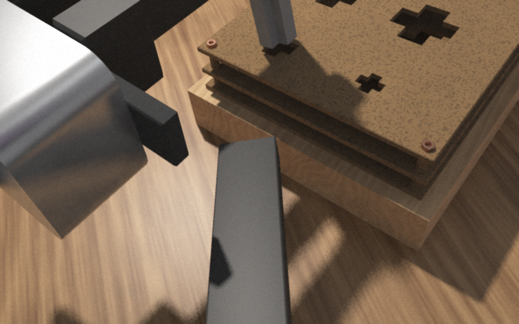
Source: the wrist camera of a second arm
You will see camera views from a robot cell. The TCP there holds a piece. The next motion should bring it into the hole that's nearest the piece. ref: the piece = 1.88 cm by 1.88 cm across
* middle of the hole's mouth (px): (279, 43)
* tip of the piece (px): (277, 37)
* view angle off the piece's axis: 60°
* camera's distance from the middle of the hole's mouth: 26.0 cm
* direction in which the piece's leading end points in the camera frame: [0.21, 0.69, 0.69]
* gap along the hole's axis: 4.7 mm
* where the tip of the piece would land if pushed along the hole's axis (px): (278, 44)

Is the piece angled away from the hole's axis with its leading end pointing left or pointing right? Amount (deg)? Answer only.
right, 8°

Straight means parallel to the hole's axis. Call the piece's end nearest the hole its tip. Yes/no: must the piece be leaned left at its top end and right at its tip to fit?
no

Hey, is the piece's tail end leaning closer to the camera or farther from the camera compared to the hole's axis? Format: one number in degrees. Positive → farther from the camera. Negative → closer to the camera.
7

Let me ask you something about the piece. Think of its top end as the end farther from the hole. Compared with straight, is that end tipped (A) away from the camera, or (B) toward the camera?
A
